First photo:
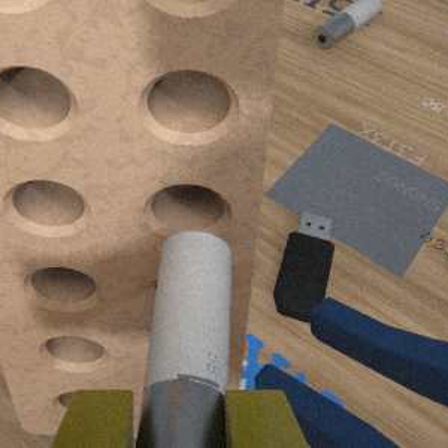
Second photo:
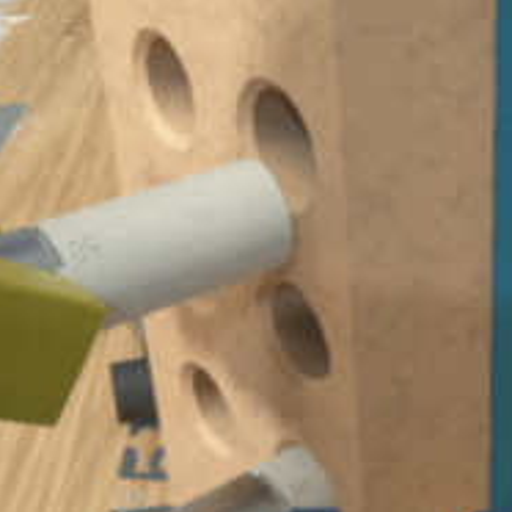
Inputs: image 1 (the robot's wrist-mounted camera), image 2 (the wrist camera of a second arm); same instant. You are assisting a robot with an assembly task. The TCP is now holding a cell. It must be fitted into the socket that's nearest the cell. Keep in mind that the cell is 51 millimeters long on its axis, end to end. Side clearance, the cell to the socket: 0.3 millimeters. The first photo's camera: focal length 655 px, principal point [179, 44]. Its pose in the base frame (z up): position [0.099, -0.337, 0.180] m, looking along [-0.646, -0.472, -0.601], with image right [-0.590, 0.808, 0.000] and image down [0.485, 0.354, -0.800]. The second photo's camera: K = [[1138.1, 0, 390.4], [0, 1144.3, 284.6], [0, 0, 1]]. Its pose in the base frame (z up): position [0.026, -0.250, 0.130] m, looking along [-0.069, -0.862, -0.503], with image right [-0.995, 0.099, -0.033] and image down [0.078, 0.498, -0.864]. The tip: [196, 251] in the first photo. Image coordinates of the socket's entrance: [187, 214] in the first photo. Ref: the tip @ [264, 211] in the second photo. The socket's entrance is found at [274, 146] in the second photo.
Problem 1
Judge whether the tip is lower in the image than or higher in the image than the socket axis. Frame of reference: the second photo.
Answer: Lower
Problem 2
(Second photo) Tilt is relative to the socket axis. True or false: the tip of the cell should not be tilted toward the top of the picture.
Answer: False
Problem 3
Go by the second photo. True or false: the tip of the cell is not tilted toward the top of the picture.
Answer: True
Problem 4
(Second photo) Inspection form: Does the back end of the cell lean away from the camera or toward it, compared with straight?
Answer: The back end leans 2° away from the camera.
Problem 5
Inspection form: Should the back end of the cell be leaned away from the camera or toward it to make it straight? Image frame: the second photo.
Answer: The back end should be leaned 2° toward the camera.
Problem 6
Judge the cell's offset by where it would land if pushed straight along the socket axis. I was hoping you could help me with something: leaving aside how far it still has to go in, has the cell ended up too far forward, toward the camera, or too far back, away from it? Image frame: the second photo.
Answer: back
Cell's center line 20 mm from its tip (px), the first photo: [189, 346]
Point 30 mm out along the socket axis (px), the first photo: [182, 361]
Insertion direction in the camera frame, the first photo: [0.04, -0.60, 0.80]
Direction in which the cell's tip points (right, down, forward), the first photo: [0.09, -0.60, 0.80]
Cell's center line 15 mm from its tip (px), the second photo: [158, 247]
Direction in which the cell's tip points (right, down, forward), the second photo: [0.80, -0.32, 0.50]
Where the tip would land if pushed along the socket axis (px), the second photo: [288, 202]
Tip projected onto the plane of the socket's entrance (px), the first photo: [196, 236]
